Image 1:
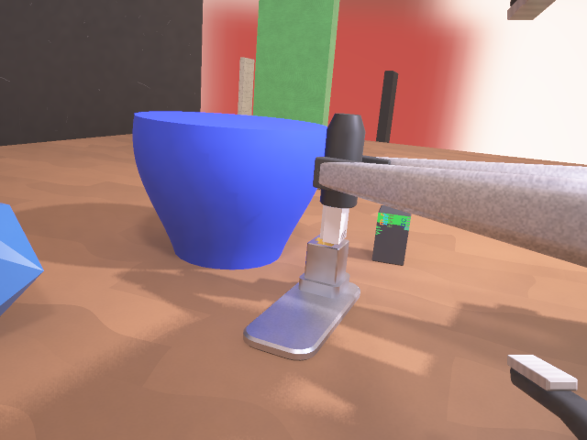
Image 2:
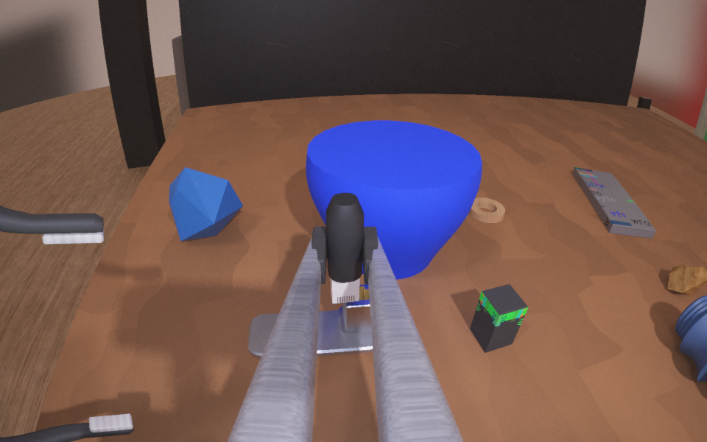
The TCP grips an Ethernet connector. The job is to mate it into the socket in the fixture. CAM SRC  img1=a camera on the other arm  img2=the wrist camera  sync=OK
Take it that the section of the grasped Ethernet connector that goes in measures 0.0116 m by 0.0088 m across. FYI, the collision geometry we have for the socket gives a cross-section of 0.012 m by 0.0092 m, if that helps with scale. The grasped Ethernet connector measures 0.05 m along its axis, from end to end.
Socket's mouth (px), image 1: (328, 241)
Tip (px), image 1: (334, 239)
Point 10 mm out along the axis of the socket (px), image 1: (331, 218)
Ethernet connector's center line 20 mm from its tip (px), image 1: (339, 191)
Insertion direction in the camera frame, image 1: [-0.08, 0.96, 0.28]
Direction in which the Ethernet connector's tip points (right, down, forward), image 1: [-0.08, 0.96, 0.28]
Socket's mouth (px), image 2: (360, 294)
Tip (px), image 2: (344, 297)
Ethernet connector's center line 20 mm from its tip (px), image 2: (344, 262)
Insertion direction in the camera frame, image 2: [-0.01, 0.84, 0.55]
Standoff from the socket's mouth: 3.6 mm
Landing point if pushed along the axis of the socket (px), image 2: (344, 303)
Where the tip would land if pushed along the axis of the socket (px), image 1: (333, 248)

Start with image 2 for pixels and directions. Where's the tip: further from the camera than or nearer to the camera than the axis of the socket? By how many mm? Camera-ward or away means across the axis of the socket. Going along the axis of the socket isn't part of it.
5.7 mm nearer

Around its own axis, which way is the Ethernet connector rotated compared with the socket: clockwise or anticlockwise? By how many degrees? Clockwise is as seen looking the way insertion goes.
3° anticlockwise

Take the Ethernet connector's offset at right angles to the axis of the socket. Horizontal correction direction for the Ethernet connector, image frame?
right

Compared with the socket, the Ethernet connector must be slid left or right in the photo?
Right
